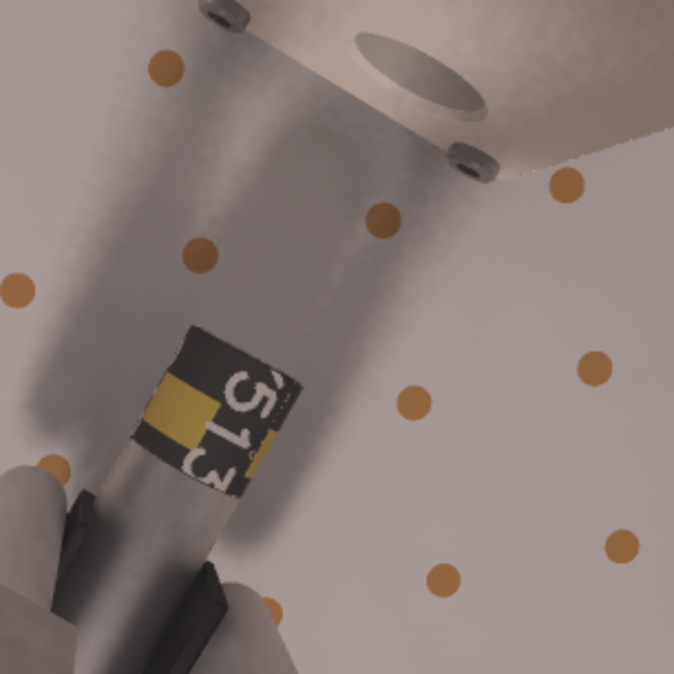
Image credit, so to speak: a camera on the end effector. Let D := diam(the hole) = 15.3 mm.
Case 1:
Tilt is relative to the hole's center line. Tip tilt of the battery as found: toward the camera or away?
As found, the tip is tilted 2° toward the camera.
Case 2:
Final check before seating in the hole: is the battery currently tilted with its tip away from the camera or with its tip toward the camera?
It is tilted with its tip 2° toward the camera.
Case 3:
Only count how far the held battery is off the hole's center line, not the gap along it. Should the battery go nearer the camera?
Yes
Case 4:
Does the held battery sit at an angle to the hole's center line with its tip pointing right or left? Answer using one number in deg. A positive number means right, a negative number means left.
-1
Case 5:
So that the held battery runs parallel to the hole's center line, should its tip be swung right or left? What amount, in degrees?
right, 1°
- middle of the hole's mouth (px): (415, 78)
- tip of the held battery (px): (248, 353)
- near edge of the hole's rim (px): (427, 57)
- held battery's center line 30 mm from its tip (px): (119, 584)
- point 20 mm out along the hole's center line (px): (316, 245)
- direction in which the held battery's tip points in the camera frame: [0.48, -0.87, -0.10]
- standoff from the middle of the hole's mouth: 33.2 mm
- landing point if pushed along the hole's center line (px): (404, 90)
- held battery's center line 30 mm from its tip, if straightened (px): (112, 582)
